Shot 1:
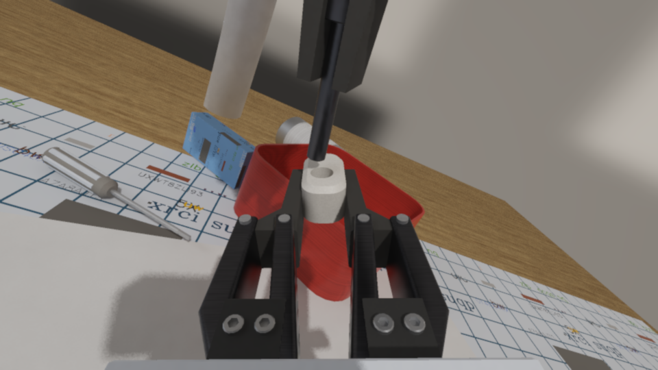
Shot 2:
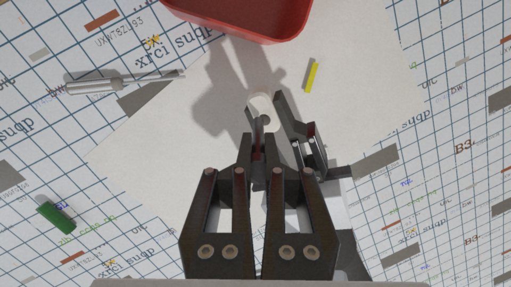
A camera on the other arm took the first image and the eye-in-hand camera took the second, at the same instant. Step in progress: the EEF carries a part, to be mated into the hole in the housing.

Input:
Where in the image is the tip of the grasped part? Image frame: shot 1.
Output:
[315, 157]
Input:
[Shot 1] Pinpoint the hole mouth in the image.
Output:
[321, 172]
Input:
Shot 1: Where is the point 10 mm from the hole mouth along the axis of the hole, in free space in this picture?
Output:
[321, 153]
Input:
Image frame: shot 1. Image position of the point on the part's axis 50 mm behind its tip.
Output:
[339, 42]
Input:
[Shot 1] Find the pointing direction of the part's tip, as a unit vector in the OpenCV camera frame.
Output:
[-0.19, 0.82, 0.54]
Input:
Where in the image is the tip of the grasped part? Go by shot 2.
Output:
[258, 121]
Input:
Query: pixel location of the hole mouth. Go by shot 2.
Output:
[264, 120]
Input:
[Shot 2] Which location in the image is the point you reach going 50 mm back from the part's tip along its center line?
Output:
[258, 157]
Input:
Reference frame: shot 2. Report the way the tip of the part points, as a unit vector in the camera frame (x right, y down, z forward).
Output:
[0.02, -0.54, 0.84]
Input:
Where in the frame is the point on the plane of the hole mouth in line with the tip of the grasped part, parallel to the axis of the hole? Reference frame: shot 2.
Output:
[259, 117]
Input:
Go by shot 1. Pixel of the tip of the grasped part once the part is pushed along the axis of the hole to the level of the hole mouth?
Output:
[316, 169]
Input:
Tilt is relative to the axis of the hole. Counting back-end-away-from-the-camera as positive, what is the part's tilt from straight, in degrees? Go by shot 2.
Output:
-5.5 degrees
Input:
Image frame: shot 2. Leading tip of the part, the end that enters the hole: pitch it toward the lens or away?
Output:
Toward the lens
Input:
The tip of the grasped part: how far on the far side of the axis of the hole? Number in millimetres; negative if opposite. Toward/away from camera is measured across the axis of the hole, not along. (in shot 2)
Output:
-1
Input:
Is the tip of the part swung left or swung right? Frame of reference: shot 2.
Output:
It's swung left.
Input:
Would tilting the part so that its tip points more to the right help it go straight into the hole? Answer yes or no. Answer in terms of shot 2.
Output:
yes
